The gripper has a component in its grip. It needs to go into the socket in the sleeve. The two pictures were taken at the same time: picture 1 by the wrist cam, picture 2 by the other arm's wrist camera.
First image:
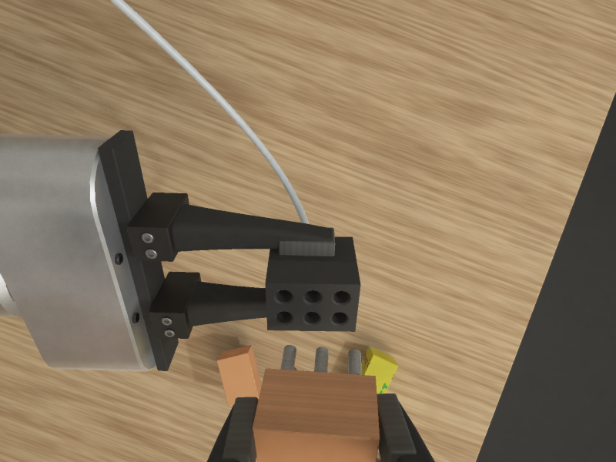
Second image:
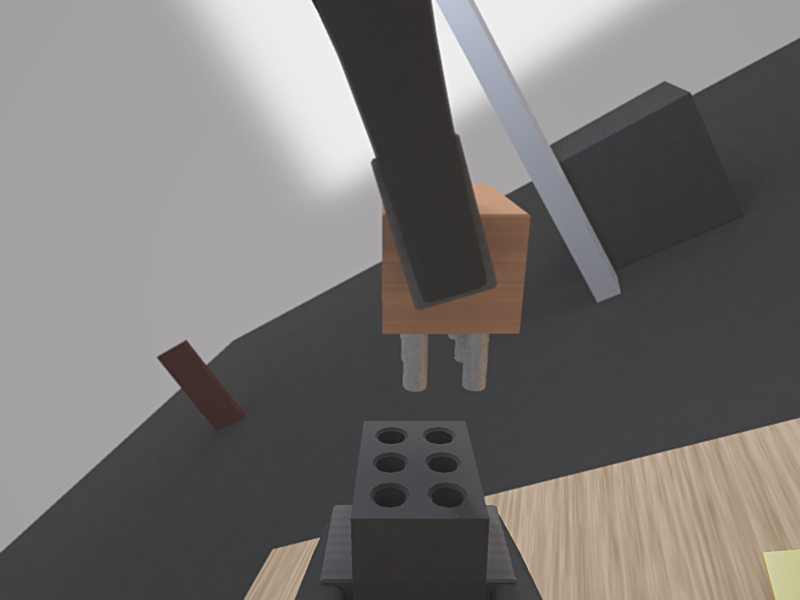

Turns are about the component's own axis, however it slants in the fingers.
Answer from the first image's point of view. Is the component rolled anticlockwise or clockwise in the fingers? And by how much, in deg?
0°

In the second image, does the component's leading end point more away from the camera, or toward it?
Away

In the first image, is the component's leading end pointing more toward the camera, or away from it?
Away

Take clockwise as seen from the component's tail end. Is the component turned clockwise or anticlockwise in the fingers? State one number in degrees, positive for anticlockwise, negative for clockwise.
0

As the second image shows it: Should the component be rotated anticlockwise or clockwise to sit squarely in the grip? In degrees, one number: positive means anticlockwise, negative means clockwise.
0
